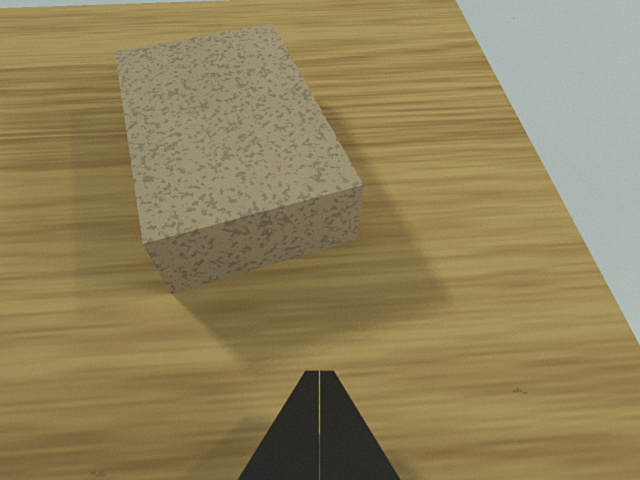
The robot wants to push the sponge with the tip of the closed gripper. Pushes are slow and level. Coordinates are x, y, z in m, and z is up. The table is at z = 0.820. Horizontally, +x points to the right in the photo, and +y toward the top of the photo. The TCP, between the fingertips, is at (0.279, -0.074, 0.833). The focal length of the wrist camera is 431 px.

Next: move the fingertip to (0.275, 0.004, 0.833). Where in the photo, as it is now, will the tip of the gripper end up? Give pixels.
(310, 188)

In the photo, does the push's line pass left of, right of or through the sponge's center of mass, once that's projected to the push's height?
Right of it

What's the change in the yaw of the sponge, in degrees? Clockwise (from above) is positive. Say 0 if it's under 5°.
-13
